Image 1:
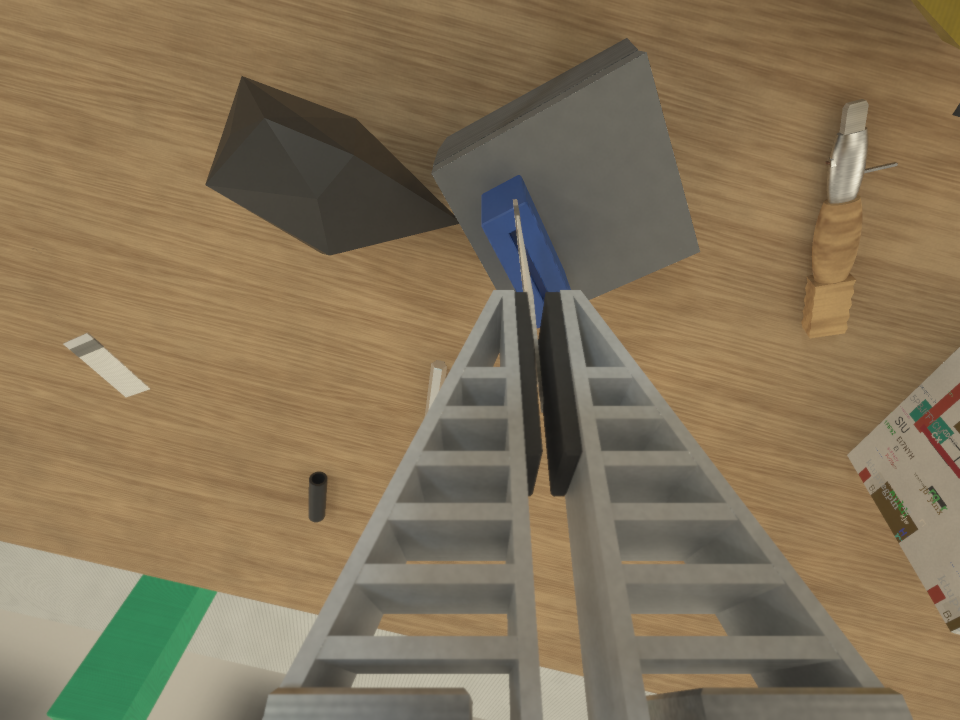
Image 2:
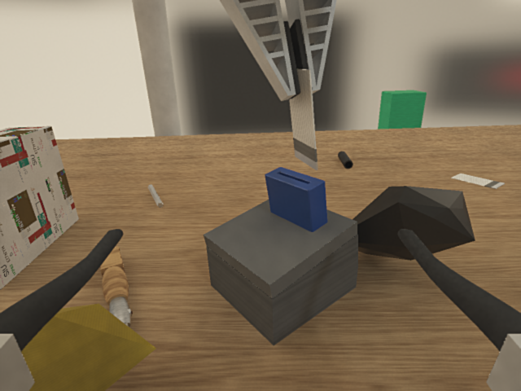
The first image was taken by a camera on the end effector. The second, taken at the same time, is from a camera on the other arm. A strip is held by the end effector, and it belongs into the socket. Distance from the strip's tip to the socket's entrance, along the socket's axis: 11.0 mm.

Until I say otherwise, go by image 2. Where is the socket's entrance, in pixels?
(293, 177)
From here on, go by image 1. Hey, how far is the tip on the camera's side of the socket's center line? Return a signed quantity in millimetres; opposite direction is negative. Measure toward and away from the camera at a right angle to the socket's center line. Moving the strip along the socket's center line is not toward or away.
11.3
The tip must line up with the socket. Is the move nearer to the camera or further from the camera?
further
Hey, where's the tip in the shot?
(520, 248)
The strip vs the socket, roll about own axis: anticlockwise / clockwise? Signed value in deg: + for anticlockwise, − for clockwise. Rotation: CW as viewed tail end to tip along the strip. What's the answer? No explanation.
-19
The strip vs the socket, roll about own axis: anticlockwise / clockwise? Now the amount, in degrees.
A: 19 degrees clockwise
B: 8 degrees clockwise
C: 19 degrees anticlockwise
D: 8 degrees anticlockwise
A
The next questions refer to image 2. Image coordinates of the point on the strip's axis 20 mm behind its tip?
(302, 121)
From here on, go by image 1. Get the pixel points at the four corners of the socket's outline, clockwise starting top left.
(509, 233), (516, 230), (553, 304), (546, 307)
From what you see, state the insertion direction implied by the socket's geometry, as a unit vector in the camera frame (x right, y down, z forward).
[0.00, -0.58, 0.82]
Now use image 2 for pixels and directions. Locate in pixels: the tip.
(305, 162)
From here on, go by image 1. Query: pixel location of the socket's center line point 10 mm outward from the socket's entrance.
(536, 289)
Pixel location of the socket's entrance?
(532, 271)
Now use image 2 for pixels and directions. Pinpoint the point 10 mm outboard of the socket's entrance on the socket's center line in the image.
(291, 159)
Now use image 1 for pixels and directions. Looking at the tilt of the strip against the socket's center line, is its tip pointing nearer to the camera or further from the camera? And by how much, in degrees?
0 degrees
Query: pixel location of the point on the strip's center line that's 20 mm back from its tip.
(526, 290)
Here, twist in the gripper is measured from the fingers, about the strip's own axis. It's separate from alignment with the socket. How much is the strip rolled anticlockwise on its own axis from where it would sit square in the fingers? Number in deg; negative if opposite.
9
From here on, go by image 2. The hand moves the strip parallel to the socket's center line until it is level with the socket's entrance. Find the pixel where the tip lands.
(307, 183)
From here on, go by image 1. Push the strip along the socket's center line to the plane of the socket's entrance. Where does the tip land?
(517, 230)
